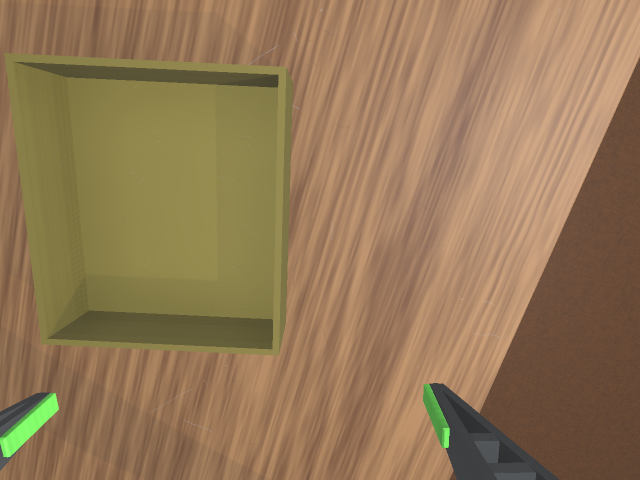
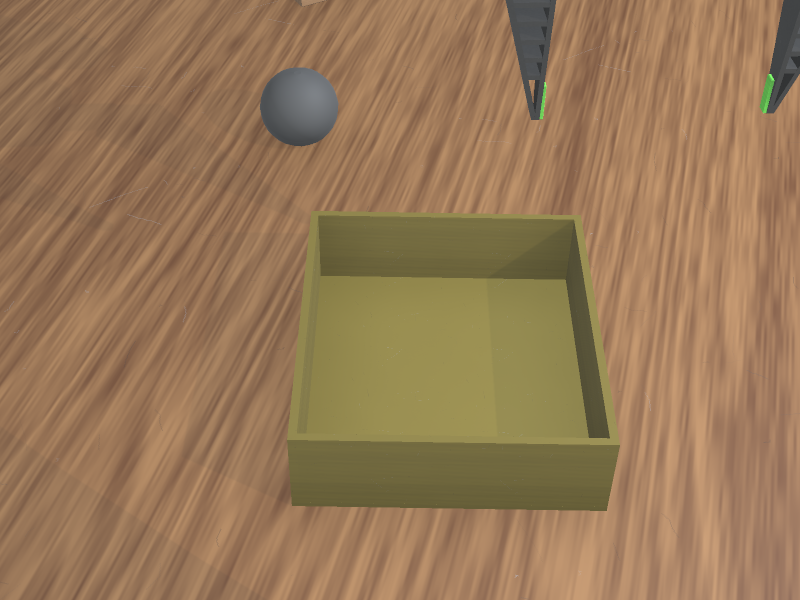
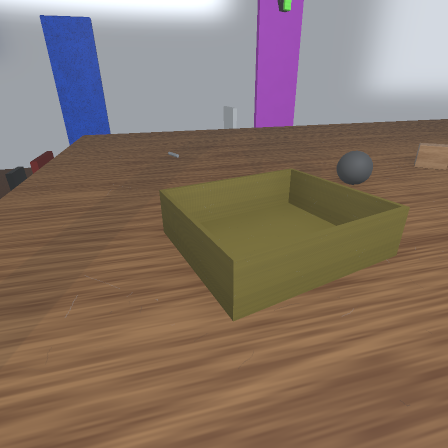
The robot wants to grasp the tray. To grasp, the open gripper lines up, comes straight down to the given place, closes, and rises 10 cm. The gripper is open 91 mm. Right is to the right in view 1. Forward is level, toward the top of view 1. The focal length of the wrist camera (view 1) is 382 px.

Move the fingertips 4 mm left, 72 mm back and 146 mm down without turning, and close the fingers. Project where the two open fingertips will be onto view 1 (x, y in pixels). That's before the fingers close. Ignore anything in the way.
(216, 355) and (353, 352)

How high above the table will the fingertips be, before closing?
31 mm

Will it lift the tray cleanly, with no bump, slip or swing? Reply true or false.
false

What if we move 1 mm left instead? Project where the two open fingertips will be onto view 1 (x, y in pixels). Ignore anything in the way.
(55, 400) and (420, 392)

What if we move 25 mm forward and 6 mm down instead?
(59, 298) and (422, 288)

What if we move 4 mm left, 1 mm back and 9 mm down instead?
(65, 384) and (398, 376)
